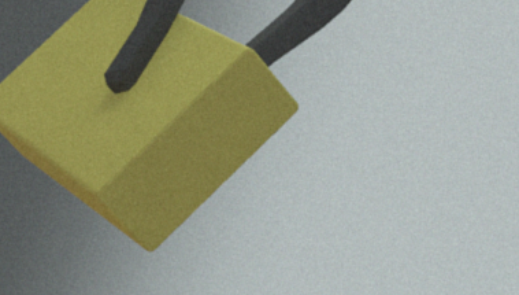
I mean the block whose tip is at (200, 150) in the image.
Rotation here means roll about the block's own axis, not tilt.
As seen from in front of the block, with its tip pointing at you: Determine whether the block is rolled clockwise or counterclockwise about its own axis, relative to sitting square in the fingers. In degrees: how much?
0 degrees
